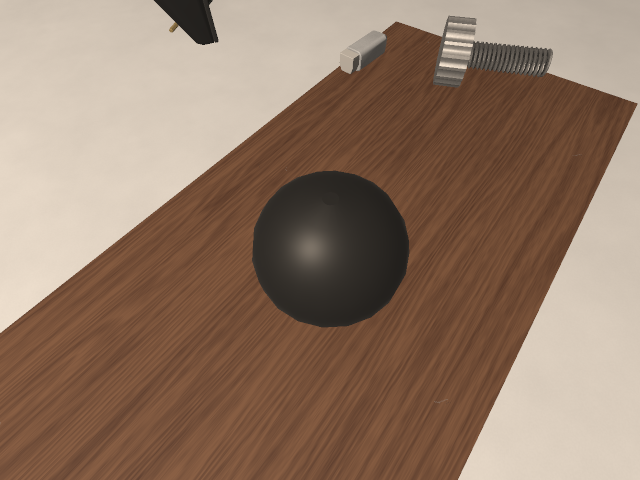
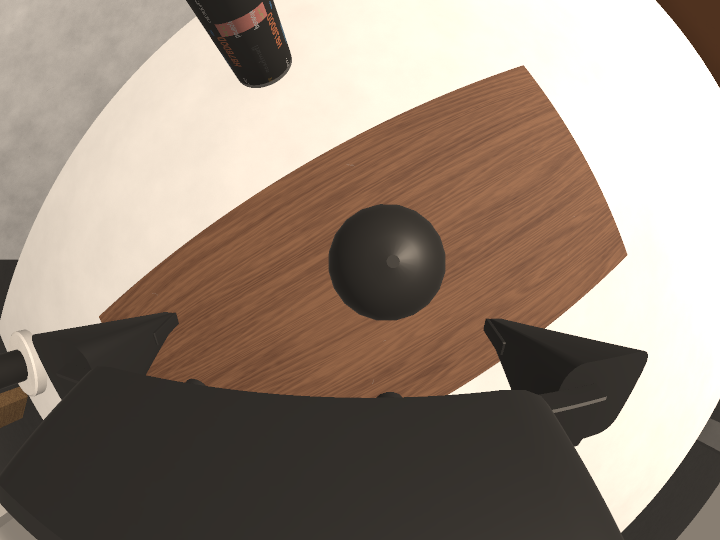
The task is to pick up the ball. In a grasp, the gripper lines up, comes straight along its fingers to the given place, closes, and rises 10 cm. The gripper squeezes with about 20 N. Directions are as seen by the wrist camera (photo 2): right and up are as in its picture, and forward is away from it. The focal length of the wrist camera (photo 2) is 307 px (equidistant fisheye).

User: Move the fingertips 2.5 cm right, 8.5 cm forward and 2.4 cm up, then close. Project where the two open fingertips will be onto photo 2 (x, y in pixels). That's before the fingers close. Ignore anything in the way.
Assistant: (290, 259) and (467, 261)

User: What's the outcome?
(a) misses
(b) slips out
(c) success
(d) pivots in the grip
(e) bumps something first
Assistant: c
